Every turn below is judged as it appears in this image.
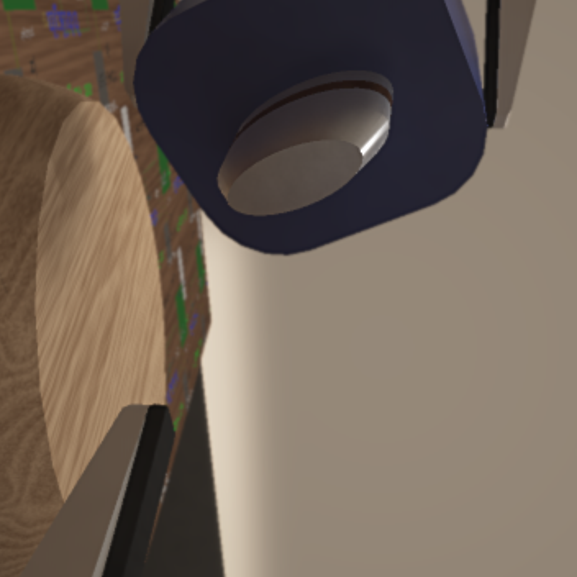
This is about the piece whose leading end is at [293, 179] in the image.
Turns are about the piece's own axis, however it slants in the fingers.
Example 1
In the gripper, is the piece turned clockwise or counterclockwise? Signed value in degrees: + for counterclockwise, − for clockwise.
27
